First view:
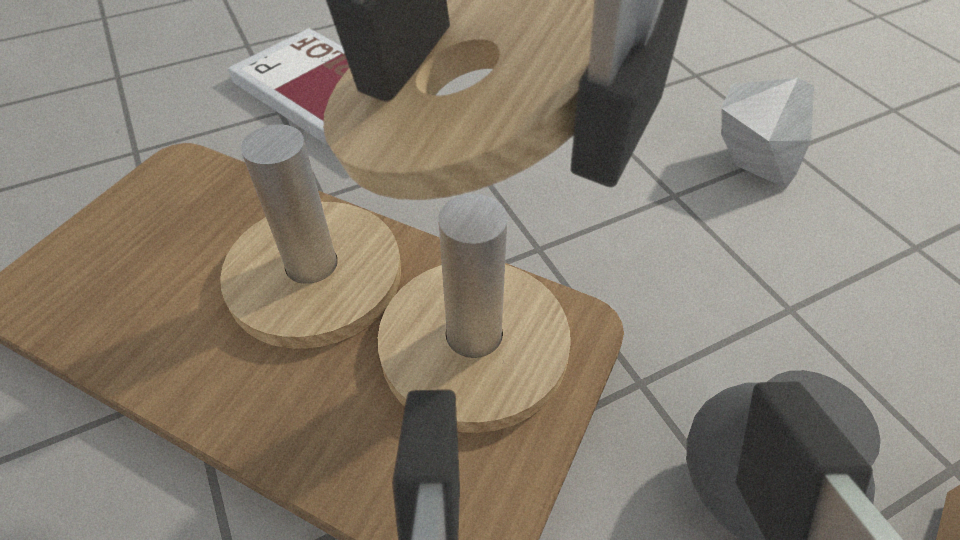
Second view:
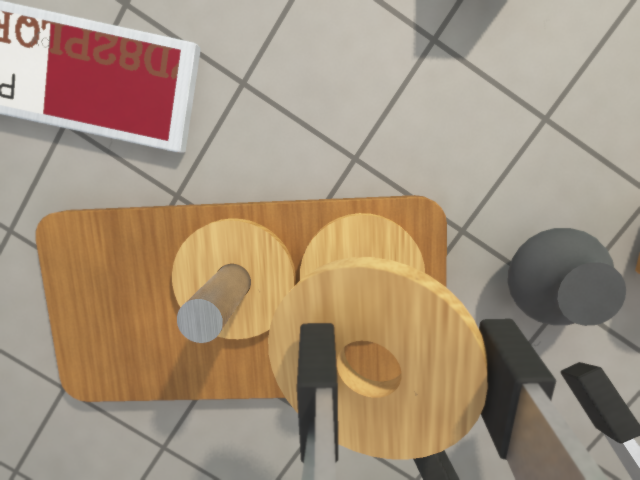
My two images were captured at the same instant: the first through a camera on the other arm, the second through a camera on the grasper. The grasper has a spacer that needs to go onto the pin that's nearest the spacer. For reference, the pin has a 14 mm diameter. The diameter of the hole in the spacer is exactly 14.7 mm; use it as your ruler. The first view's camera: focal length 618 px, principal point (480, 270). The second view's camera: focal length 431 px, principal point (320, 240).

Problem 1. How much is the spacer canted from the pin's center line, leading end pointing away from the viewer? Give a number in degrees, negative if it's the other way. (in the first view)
-1
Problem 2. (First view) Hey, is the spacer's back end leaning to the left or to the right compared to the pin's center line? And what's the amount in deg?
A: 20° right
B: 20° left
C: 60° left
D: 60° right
B
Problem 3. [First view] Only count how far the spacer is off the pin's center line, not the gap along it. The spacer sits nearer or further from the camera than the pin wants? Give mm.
Further, 2 mm.
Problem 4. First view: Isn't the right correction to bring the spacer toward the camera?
Yes
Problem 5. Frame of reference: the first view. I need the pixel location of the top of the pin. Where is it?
(472, 217)
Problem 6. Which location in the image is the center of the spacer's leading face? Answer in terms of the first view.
(469, 95)
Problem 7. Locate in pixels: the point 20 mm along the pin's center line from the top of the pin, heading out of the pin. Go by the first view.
(472, 138)
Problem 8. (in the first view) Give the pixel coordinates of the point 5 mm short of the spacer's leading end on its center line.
(459, 71)
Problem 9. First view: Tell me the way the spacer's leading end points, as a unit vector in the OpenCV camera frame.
[0.34, 0.61, 0.72]
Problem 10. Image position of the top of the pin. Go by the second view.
(370, 316)
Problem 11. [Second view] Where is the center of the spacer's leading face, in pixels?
(374, 354)
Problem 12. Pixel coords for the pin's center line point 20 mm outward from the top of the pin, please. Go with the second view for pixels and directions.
(375, 345)
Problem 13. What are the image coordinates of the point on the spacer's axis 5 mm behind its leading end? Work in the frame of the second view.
(369, 367)
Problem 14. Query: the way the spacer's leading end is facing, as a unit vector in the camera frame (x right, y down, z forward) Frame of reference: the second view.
[0.34, -0.33, 0.88]
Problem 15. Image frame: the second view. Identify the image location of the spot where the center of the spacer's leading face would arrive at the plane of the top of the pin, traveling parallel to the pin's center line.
(366, 312)
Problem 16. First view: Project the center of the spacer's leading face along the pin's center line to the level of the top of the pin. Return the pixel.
(471, 212)
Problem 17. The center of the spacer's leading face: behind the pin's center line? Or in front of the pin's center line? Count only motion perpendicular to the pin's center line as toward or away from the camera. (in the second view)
in front
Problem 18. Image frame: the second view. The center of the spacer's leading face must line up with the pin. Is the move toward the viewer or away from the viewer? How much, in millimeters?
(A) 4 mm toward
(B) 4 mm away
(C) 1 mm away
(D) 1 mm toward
C
